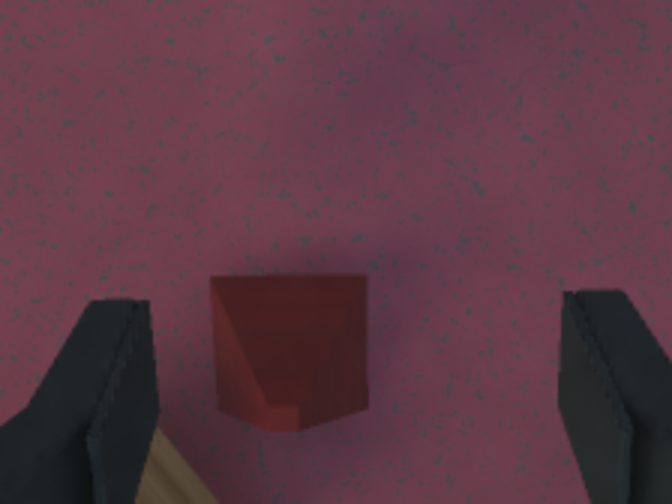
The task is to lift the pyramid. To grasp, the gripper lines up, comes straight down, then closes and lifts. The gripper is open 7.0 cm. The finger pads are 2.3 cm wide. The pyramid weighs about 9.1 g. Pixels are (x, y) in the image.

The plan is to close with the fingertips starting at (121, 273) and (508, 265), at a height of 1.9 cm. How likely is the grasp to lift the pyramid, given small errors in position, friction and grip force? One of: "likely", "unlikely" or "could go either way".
unlikely
